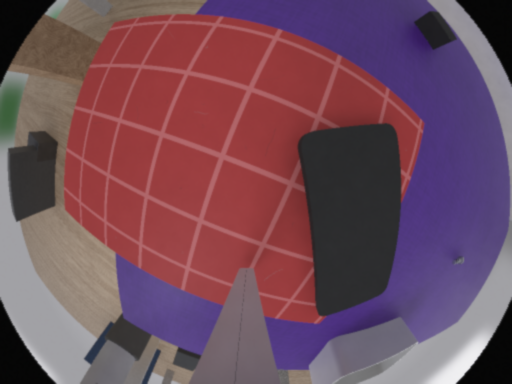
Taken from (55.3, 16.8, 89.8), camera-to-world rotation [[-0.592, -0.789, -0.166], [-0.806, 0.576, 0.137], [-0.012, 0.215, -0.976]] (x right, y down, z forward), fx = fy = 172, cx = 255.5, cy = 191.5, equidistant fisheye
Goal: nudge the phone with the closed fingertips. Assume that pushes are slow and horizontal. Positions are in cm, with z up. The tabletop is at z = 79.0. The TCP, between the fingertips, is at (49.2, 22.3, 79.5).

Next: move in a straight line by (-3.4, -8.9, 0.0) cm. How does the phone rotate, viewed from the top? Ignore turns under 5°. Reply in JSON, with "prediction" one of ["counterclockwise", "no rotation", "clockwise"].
{"prediction": "no rotation"}
